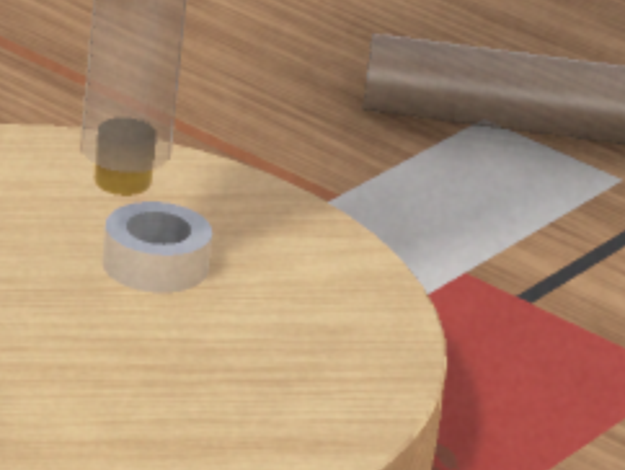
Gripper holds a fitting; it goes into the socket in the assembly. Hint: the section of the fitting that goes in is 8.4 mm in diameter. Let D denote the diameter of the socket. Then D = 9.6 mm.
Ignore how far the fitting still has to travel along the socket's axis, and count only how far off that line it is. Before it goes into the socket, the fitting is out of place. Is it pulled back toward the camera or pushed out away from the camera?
Pulled back

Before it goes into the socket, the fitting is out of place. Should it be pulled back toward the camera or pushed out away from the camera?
Pushed out

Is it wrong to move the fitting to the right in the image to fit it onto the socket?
No

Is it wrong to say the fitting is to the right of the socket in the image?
Yes
